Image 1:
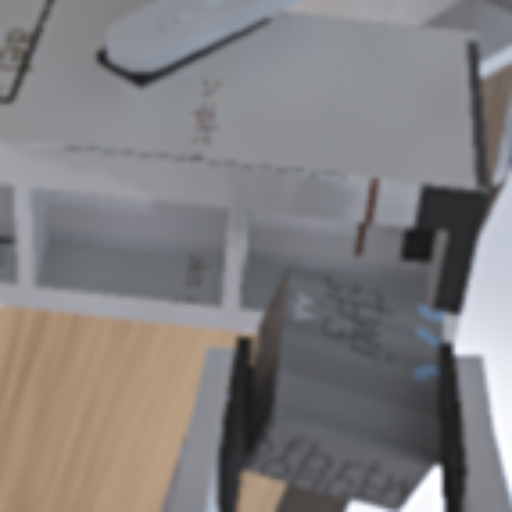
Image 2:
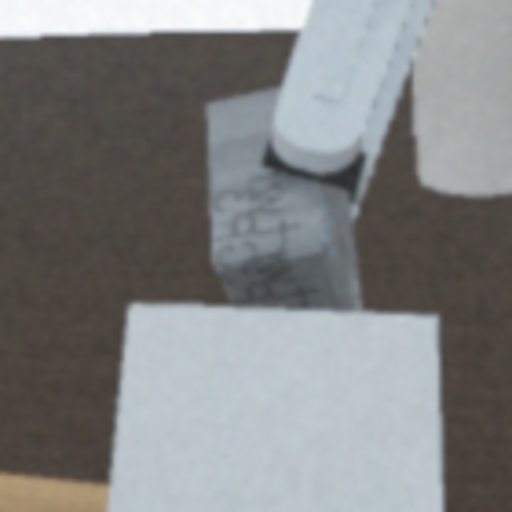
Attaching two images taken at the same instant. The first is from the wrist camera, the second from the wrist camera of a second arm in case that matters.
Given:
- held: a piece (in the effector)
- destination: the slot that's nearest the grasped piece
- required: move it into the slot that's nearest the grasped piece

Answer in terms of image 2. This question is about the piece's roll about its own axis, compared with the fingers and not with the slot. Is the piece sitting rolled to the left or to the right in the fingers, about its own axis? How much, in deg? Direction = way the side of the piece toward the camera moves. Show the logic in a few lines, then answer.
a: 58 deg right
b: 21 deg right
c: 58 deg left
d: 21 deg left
Across its leading end, its midline runs from (246,323) to (341,305)
Square in the fingers, that would run from (245,313) to (341,315)
So it's rolled about 21° to the left
Answer: d

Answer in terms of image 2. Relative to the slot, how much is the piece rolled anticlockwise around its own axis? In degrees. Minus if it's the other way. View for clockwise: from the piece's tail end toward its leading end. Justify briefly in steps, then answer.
Across its leading end, its midline runs from (246,323) to (341,305)
Matched to the slot, that would run from (244,316) to (342,313)
So it's rolled about 16° clockwise
Answer: -16

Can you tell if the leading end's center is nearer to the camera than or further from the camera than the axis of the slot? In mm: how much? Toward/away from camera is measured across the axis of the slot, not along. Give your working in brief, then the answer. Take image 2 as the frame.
Image 2: leading end at (293,314), slot at (268,404)
Image 1: leading end at (350,313), slot at (340,271)
Let g be the gap along the axis, d the offset away from image 2's camera, and s the offset to the right in image 2
s ≈ 2.6 mm
In image 2 it looks 10.8 mm out along the axis: 0.85 g - 0.53 d = 10.8
In image 1 it looks 1.8 mm across the axis (right is positive): -1.0 d + 0.06 s = 1.8
Solving: g = 11.7 mm, d = -1.6 mm
Answer: 1.6 mm nearer

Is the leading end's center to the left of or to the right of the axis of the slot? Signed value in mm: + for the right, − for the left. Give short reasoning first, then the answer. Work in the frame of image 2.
Leading end at (293,314), slot at (268,404)
Gap along the axis ≈ 11.7 mm
Pushed straight in, it lands at (291,397)
Its miss has a component of 22.5 px to the right
Scale that way ≈ 8.71 px/mm
Offset = 22.5 / 8.71 = 2.6 mm
Answer: 2.6
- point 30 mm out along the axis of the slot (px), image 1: (331,420)
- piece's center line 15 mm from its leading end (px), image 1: (344,396)
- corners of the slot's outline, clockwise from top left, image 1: (246,210), (447,232), (427,329), (238,309)
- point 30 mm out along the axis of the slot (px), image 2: (276,204)
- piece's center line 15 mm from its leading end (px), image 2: (286,217)
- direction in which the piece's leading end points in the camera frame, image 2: [0.04, 0.88, -0.47]
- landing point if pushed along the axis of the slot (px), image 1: (353,259)
